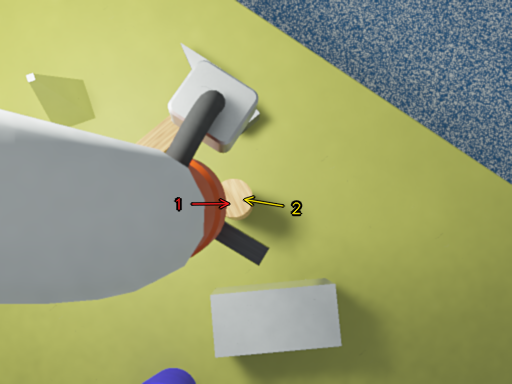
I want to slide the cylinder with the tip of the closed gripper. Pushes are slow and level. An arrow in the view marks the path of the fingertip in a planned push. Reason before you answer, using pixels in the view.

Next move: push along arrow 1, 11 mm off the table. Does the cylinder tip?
Center of mass: (235, 201)
Path: (192, 204) to (228, 203)
The push is 11 mm up, and the edge of the base is 20 mm past the center of mass.
Tipping takes table friction over about 1.8, and most tables have less.
Answer: No
